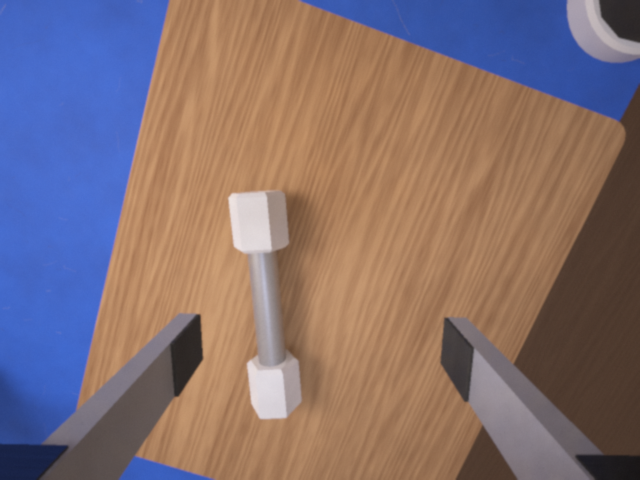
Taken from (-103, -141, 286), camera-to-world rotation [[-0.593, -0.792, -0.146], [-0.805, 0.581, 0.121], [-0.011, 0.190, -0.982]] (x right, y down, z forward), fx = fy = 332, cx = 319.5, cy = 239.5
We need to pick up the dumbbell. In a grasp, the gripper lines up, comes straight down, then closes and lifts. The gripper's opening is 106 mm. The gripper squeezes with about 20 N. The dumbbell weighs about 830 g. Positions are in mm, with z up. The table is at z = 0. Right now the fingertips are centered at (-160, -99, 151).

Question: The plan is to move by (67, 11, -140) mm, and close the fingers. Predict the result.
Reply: It swings in the fingers, since they grip too far from its center of mass.

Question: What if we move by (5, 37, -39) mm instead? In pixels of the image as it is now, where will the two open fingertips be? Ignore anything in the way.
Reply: (172, 332) and (358, 335)

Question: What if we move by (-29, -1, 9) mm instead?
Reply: (239, 395) and (487, 399)

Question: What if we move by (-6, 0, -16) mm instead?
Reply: (221, 330) and (437, 333)

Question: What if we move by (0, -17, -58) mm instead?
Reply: (258, 276) and (432, 278)

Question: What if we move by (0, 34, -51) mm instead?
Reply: (189, 327) and (363, 330)

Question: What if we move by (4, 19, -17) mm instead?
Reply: (179, 335) and (392, 338)
